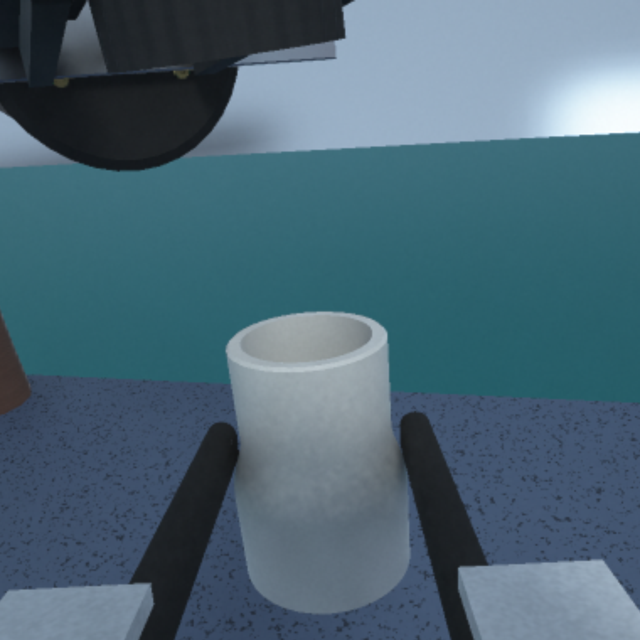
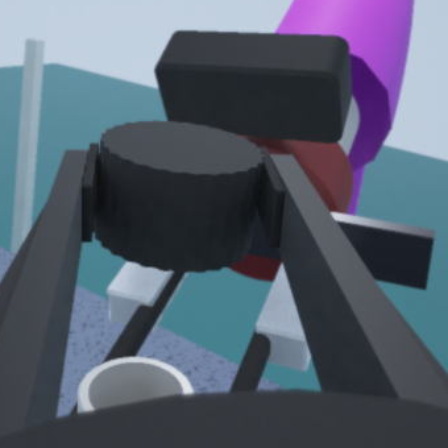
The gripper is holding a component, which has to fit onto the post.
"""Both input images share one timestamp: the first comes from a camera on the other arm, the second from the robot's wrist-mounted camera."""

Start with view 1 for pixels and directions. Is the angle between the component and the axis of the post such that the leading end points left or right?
right
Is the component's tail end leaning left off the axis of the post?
yes
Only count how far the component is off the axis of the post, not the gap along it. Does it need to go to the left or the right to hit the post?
right
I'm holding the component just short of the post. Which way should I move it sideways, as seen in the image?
Right.
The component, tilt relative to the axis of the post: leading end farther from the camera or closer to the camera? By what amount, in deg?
4 degrees farther
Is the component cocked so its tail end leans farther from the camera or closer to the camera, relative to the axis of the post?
closer
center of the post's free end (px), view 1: [306, 336]
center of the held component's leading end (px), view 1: [228, 55]
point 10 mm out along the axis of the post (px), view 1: [300, 282]
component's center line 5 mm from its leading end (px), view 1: [221, 16]
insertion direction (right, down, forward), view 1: [0.08, 0.89, 0.44]
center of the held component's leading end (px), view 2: [171, 234]
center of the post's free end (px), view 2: [136, 392]
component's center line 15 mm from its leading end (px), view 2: [178, 172]
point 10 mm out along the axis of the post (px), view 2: [136, 358]
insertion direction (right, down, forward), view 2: [-0.02, 0.94, 0.34]
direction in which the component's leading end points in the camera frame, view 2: [-0.10, 0.95, 0.30]
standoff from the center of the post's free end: 45.1 mm
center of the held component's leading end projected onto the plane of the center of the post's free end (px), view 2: [163, 400]
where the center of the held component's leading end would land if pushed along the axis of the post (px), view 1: [265, 340]
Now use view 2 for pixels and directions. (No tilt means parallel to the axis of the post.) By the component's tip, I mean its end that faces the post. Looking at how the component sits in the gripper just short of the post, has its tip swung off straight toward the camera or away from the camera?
Its tip has swung 3° toward the camera.
